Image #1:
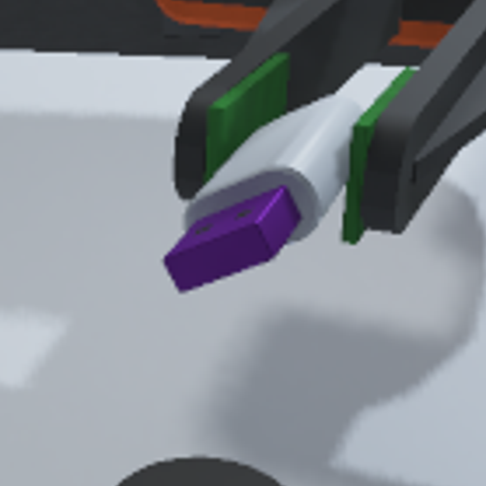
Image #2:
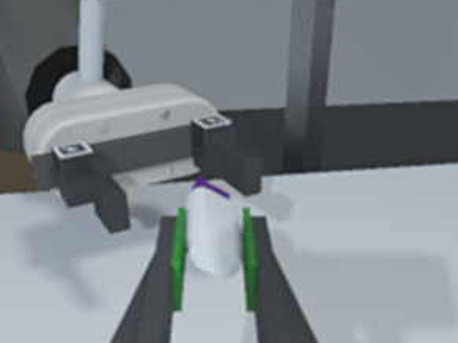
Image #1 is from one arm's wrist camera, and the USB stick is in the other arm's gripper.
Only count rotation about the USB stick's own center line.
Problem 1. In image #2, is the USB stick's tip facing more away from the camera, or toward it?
Away
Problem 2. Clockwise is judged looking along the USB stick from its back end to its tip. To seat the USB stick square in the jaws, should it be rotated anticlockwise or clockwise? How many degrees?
Anticlockwise, 30.4°
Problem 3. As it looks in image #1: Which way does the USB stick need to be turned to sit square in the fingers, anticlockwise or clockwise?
Clockwise
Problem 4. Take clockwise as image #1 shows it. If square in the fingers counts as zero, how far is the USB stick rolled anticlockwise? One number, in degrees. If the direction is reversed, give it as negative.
+30.4
